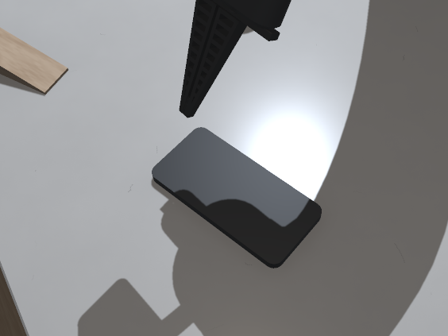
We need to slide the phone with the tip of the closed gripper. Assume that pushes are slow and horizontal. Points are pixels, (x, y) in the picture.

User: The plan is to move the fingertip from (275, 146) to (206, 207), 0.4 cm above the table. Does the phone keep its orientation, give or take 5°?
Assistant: No
